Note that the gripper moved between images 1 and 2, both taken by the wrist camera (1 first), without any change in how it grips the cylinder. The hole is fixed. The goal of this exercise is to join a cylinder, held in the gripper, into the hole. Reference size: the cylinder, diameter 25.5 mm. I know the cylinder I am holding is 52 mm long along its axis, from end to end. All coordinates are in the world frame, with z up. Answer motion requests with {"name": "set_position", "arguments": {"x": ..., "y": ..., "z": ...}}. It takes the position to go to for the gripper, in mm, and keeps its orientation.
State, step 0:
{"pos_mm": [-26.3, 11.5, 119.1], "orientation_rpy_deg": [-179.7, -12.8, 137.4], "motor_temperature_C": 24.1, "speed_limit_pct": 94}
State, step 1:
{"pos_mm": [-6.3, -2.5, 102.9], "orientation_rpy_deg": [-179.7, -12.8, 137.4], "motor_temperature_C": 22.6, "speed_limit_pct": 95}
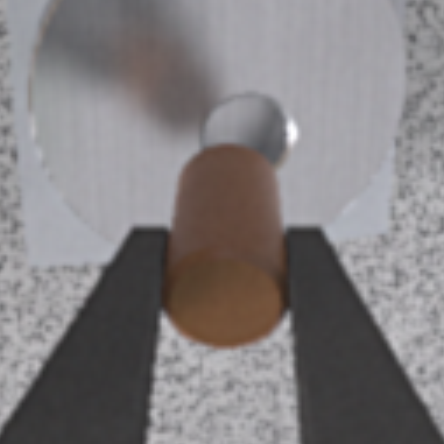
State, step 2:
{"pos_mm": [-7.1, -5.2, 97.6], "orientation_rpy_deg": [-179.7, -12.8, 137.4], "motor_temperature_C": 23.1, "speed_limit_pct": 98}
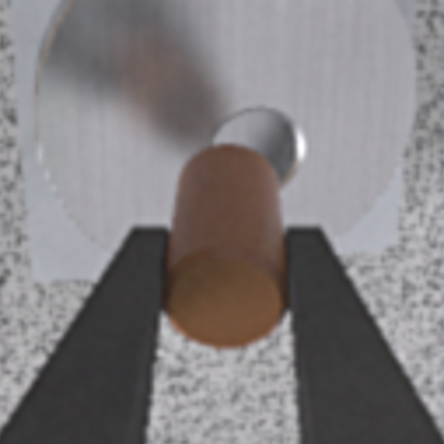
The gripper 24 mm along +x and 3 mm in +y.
{"name": "set_position", "arguments": {"x": 16.9, "y": -2.2, "z": 97.6}}
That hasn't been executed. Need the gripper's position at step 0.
[-26.3, 11.5, 119.1]
